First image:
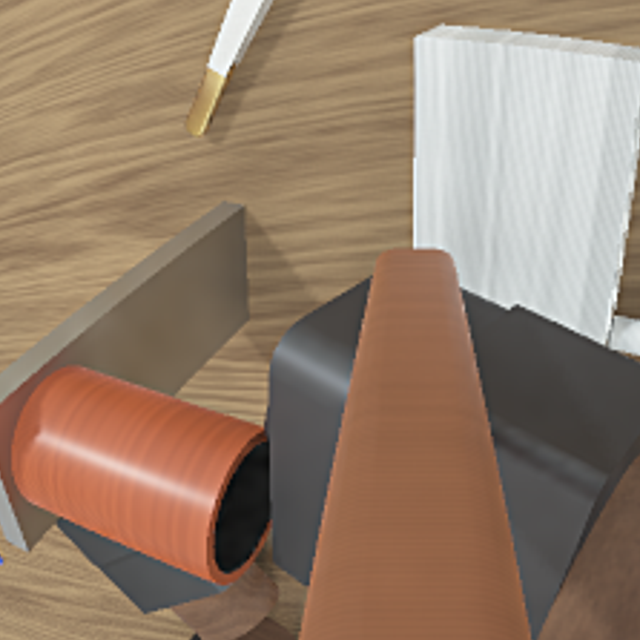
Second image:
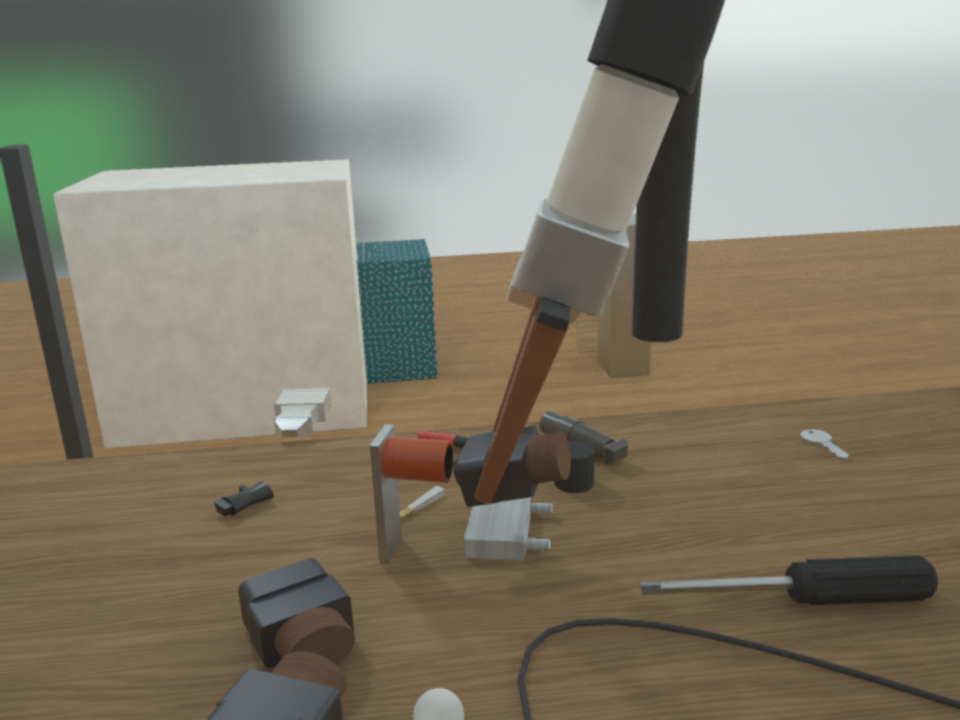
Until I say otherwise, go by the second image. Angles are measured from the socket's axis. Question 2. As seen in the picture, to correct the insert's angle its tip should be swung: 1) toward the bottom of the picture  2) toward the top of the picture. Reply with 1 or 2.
2

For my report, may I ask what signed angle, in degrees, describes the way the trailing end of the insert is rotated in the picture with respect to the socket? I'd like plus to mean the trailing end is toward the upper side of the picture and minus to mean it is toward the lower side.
+12°

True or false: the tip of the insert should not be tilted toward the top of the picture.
False

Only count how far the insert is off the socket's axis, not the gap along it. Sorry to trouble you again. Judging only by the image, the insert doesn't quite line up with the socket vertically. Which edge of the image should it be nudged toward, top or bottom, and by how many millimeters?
Top, 5.8 mm

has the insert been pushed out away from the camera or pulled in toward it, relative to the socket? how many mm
pushed out away from the camera, 16.5 mm

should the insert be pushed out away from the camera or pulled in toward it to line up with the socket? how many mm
pulled in toward the camera, 16.5 mm

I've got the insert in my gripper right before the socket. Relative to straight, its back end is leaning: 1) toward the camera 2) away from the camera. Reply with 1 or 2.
1

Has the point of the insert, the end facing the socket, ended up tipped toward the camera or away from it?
Away from it
